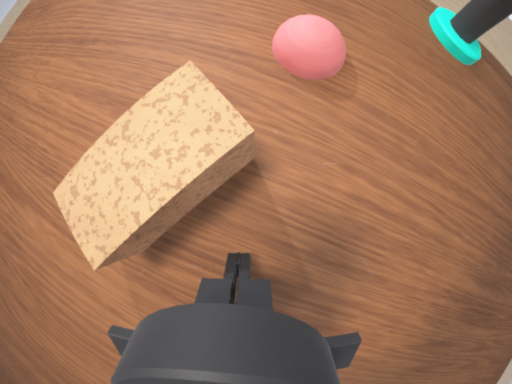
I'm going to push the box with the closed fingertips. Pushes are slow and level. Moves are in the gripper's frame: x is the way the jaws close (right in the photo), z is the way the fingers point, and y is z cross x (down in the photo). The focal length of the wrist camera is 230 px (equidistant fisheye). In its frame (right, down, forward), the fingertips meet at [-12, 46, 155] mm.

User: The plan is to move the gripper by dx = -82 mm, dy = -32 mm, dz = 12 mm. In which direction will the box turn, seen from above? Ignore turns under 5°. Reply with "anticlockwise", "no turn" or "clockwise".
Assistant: clockwise

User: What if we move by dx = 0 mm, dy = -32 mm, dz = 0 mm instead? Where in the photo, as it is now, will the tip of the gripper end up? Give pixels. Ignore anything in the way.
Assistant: [237, 216]
